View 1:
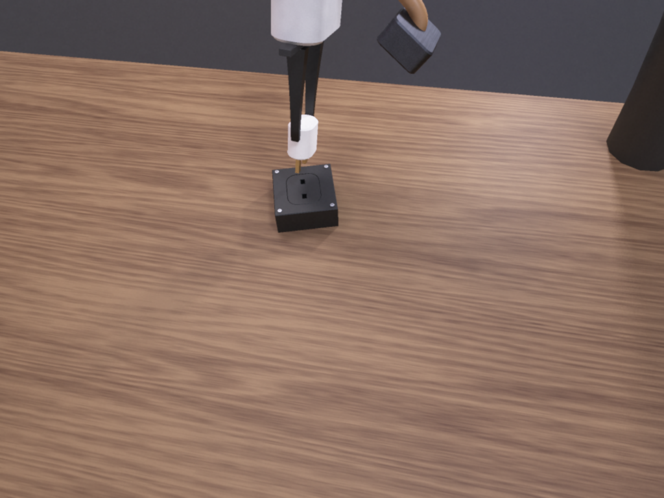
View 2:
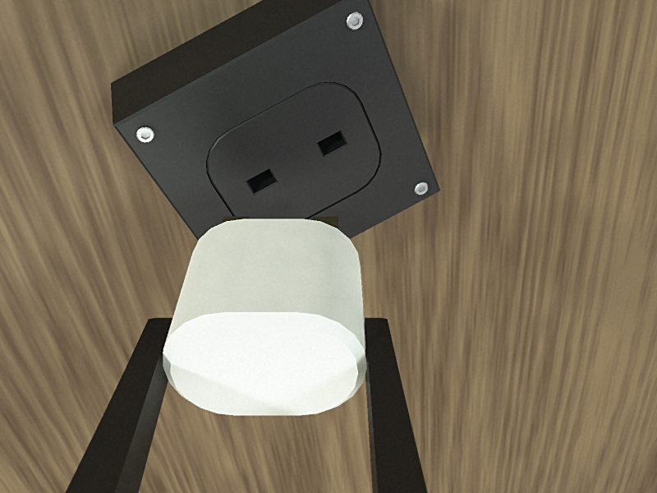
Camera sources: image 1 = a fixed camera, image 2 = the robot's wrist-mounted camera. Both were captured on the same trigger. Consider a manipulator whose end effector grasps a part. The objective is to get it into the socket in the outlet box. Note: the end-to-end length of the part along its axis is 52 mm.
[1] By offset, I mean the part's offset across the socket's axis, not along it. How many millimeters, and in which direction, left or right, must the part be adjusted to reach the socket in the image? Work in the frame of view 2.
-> 10.3 mm, right

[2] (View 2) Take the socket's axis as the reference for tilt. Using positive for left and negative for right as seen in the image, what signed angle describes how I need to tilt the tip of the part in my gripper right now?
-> 15°

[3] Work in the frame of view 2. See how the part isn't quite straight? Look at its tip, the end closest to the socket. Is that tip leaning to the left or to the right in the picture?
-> Right

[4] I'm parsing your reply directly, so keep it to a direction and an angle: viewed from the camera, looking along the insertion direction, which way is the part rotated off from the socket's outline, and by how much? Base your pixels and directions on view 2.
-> clockwise 24°

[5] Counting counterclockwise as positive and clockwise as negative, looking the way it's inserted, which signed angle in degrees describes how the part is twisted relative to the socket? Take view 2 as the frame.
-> -24°

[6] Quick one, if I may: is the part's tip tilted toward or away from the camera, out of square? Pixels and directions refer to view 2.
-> Away

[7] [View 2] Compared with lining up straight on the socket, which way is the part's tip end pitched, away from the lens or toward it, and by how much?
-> Away from the lens, 7°
